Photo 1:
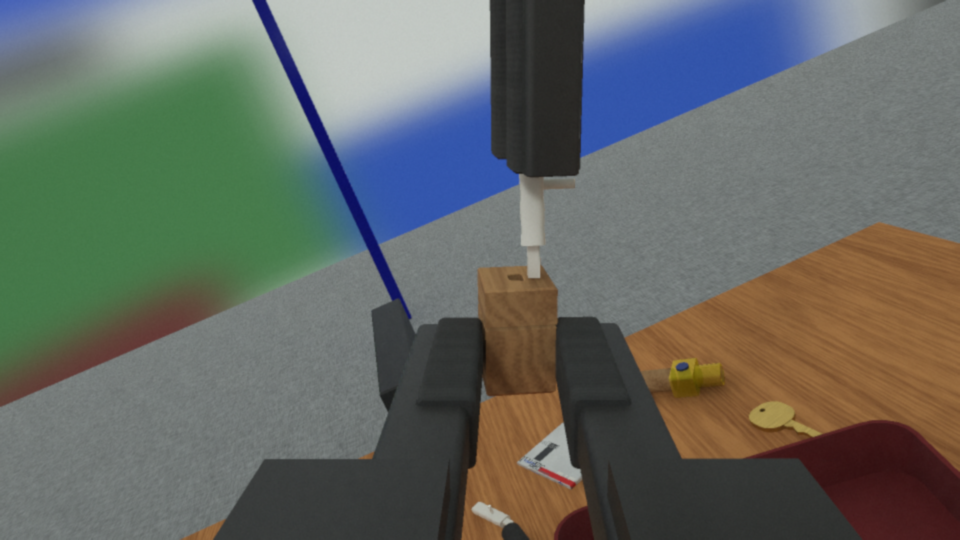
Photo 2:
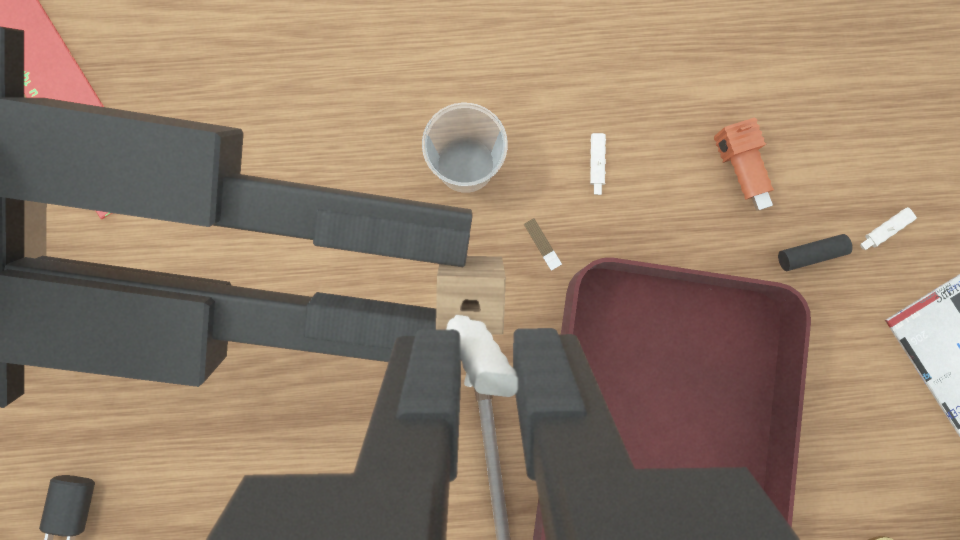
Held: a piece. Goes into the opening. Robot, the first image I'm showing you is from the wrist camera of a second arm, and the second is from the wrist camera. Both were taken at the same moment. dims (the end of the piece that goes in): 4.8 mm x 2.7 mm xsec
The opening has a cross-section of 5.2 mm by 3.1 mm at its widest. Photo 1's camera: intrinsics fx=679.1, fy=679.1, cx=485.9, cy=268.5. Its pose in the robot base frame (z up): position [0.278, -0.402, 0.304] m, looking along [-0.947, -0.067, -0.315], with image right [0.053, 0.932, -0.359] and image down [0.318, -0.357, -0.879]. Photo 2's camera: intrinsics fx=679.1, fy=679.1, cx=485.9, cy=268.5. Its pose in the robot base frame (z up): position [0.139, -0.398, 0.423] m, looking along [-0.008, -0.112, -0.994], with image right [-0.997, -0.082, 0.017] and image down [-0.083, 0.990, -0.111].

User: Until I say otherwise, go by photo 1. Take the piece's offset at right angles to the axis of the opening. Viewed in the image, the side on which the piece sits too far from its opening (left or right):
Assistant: Right

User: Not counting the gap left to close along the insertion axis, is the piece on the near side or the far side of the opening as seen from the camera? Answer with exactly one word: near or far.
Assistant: near

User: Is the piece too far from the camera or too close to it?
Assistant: Too close to the camera, by 2 mm.

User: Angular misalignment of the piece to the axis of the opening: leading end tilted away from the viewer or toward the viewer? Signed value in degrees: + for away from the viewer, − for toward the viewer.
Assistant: -11

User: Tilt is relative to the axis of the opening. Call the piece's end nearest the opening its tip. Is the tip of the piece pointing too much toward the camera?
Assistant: Yes

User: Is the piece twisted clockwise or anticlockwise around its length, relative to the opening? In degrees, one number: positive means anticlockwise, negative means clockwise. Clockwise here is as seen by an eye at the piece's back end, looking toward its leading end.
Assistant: -11
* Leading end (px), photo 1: (534, 277)
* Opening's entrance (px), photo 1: (515, 277)
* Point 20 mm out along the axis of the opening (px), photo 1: (515, 184)
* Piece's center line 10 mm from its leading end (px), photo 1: (533, 229)
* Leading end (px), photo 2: (461, 320)
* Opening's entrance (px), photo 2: (470, 305)
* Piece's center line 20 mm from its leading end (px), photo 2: (477, 349)
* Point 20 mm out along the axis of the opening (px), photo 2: (470, 332)
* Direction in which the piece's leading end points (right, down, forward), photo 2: [-0.21, -0.25, 0.95]
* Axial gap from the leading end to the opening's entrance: 1 mm
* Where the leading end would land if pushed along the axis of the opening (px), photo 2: (461, 319)
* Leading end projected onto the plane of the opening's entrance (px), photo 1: (534, 279)

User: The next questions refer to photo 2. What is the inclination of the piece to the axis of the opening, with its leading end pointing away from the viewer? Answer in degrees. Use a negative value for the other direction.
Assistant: 0

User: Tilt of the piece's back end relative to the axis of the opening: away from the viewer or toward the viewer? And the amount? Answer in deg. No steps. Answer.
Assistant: 0 deg
